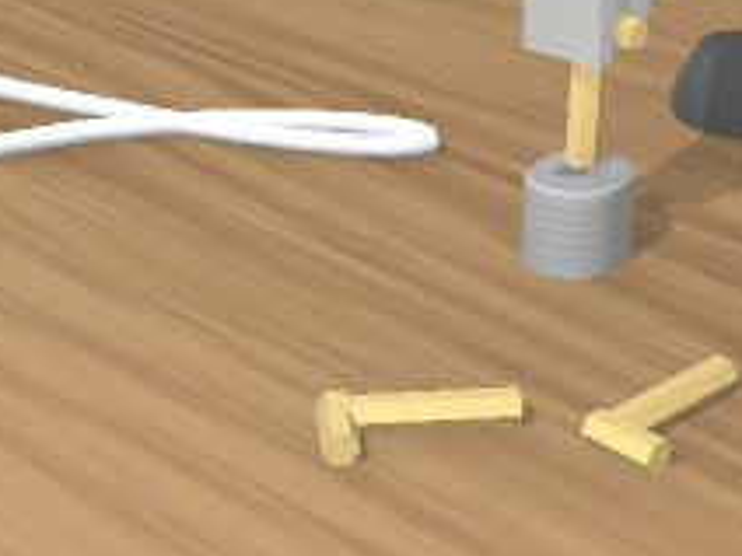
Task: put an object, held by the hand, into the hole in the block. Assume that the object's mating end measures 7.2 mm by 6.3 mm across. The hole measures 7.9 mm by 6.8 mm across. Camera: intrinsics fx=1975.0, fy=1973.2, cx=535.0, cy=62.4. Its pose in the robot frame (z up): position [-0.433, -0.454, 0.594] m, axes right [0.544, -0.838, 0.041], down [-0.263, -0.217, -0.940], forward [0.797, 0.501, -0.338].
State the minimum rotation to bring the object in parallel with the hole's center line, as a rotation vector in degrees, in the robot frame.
[-3, 4, 0]

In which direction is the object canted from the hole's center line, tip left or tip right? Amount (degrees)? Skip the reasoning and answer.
left, 1°

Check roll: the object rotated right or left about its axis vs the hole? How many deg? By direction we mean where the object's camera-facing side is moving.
Can't tell exactly from this view: somewhere between 44° left and 6° right. I'd look again from closer, or from another side.

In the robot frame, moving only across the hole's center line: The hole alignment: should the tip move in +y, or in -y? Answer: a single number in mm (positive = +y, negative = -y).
0

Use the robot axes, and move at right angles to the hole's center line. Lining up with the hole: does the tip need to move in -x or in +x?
-x

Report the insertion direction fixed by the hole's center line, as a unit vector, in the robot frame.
[0.00, 0.00, -1.00]

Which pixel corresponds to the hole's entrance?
[571, 170]

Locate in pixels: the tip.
[579, 163]

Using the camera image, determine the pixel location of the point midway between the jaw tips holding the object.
[584, 44]

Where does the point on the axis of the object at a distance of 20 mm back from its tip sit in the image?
[585, 82]

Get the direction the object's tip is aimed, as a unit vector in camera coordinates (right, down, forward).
[-0.06, 0.91, 0.41]

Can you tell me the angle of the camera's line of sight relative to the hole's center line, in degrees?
67°

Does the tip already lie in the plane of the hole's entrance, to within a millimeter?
yes

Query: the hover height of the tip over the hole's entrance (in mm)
0 mm

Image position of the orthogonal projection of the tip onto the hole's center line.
[571, 168]
